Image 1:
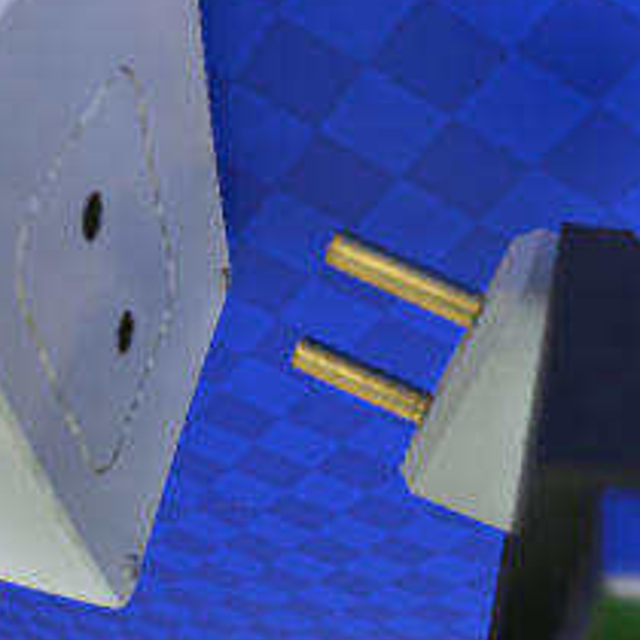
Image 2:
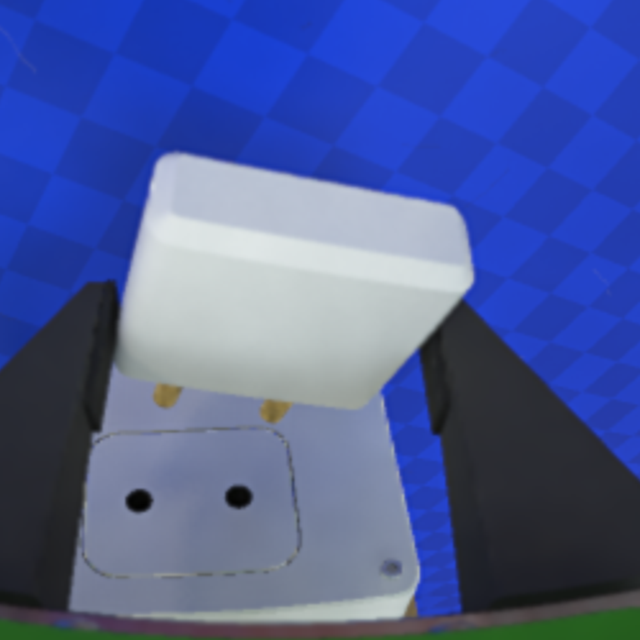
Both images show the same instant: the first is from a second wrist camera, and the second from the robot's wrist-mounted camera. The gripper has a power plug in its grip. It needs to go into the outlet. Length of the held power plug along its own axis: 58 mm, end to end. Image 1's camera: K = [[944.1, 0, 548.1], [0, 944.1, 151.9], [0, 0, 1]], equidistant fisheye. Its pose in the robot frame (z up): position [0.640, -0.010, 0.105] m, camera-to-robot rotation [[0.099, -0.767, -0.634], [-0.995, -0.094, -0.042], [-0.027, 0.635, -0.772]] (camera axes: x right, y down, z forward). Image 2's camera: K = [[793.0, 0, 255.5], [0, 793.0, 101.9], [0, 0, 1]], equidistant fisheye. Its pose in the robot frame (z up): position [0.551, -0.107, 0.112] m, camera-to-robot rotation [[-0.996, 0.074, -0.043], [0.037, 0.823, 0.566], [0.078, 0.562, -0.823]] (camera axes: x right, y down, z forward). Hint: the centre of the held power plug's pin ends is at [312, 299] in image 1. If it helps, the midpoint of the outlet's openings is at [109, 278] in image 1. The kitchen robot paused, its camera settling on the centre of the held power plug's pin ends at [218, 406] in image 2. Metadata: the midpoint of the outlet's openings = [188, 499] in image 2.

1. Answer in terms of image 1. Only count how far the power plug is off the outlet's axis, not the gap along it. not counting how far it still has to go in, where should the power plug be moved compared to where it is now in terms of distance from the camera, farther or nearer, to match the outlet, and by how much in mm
nearer, 9.9 mm
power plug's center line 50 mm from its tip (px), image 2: [304, 250]
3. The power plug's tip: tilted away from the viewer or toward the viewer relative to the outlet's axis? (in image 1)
toward
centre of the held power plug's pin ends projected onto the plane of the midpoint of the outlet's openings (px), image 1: [140, 274]
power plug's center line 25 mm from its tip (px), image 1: [506, 387]
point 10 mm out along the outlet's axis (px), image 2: [184, 475]
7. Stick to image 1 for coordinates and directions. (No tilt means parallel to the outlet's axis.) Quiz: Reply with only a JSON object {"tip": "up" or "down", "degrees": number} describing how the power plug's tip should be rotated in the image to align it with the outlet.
{"tip": "down", "degrees": 18}
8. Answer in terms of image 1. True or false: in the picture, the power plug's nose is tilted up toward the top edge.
True
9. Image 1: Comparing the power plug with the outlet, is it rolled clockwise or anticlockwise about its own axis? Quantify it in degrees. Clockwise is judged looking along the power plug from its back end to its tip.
clockwise, 5 deg
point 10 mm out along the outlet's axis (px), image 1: [192, 291]
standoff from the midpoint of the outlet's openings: 21.8 mm
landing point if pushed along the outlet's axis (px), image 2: [223, 466]
